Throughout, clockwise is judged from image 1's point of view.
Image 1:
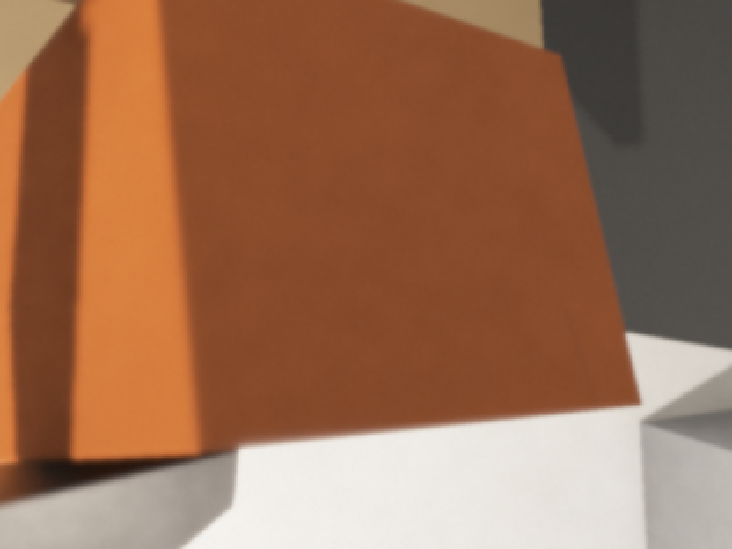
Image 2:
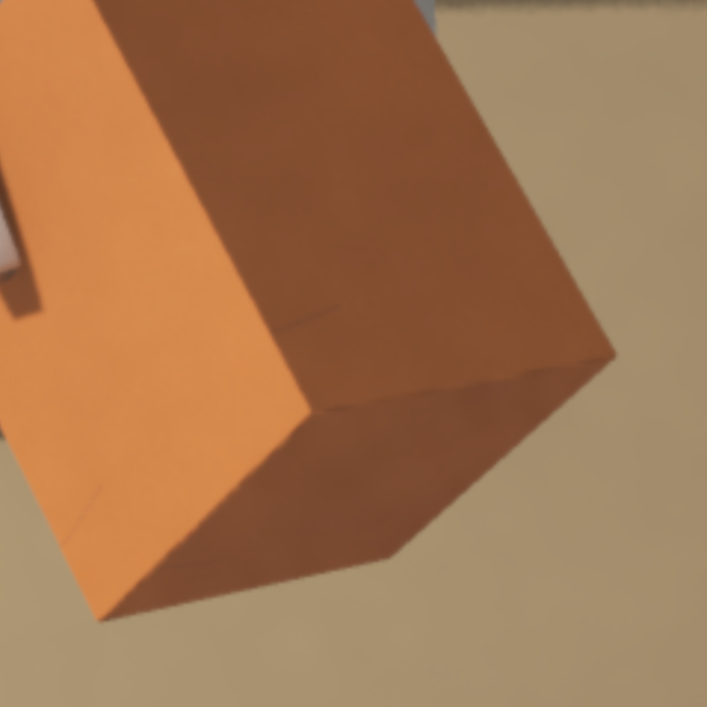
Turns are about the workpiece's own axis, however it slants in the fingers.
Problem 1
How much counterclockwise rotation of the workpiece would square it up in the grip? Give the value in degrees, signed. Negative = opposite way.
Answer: -17
